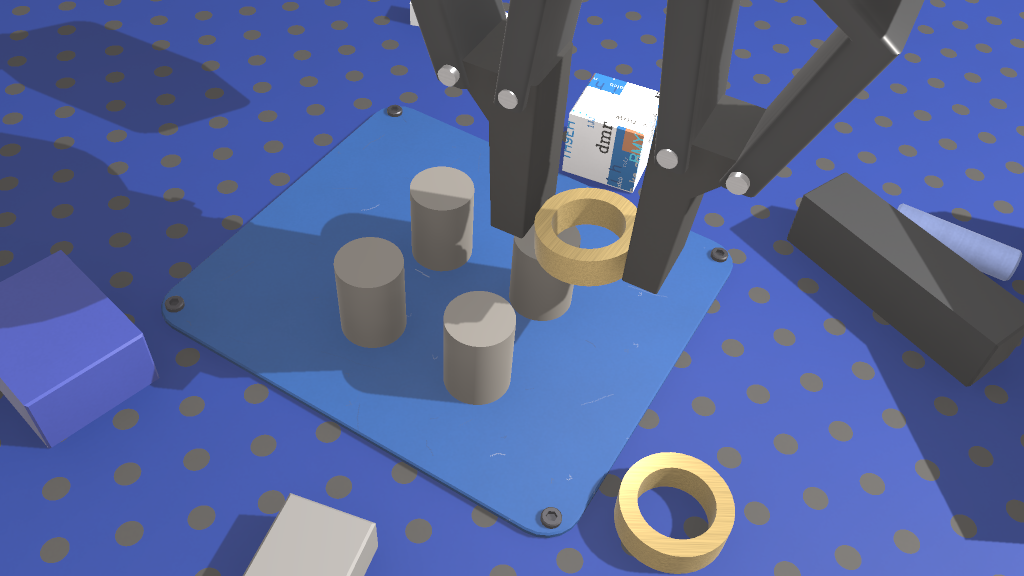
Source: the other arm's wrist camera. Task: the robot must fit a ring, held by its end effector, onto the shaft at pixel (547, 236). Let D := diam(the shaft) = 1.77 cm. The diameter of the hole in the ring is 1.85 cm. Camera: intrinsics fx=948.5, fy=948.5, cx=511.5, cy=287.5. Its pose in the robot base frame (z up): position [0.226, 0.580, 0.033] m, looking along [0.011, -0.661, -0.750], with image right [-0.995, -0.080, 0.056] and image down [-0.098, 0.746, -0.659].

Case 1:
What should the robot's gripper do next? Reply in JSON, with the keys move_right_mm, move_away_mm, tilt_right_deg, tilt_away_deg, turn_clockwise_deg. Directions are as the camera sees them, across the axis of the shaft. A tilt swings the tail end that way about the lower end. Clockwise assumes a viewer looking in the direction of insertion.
{"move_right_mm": -10.8, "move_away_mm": 6.7, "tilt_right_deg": 5, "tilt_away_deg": -2, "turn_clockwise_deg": 0}
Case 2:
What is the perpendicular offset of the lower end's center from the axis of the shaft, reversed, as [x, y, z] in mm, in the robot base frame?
[10.3, -7.3, 0.0]
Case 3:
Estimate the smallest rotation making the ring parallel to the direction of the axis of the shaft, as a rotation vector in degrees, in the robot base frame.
[-2, -5, 0]
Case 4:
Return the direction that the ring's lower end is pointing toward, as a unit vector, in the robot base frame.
[-0.08, 0.04, -1.00]
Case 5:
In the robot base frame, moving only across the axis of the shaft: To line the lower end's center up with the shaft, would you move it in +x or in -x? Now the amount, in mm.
10.3 mm +x
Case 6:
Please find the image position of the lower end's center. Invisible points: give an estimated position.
(587, 248)
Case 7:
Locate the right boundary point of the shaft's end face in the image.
(580, 241)
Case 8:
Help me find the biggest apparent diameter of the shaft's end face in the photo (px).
67
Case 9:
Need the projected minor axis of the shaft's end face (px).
47
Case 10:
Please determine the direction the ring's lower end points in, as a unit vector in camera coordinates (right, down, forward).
[0.03, 0.69, 0.72]
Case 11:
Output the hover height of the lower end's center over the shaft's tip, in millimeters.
4.4
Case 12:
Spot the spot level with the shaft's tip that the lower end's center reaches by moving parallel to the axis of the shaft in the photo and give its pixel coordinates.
(585, 260)
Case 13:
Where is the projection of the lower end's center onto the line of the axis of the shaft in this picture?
(548, 225)
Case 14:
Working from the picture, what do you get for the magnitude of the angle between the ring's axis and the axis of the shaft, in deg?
5
